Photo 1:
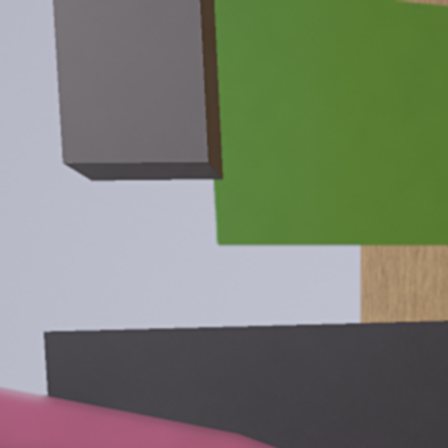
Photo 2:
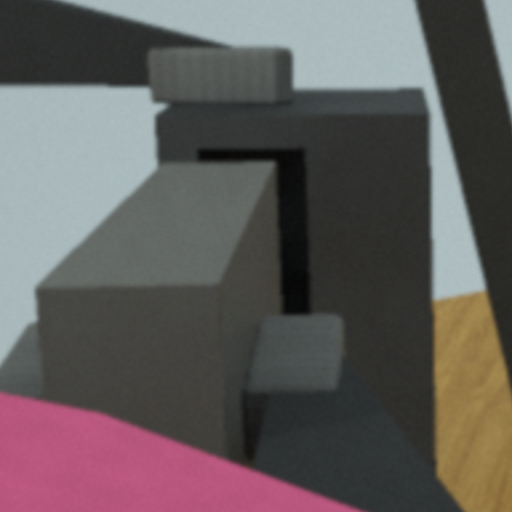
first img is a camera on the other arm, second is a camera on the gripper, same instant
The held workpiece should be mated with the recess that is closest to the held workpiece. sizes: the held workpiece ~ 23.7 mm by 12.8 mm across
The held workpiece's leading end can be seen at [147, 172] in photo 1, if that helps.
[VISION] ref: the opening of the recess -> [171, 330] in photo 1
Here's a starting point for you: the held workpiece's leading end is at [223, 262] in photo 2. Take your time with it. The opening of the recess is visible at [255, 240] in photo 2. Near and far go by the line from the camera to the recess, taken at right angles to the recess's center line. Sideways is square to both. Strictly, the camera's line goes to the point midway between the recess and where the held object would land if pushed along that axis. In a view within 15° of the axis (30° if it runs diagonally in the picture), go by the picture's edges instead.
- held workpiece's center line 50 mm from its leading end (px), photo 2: [171, 370]
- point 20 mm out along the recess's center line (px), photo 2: [242, 269]

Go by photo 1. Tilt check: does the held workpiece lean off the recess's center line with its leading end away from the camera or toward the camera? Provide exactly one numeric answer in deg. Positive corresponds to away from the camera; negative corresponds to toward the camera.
-1
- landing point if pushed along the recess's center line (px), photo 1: [156, 330]
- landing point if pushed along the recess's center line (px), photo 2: [244, 223]

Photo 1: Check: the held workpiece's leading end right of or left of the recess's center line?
left

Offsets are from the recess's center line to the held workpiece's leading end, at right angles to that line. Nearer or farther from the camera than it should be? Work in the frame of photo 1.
nearer

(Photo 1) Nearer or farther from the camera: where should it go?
farther
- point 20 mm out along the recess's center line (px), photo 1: [165, 218]
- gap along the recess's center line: 27.9 mm
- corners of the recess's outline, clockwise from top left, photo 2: [196, 149], [305, 147], [312, 329], [206, 331]
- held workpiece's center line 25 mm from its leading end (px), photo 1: [139, 27]
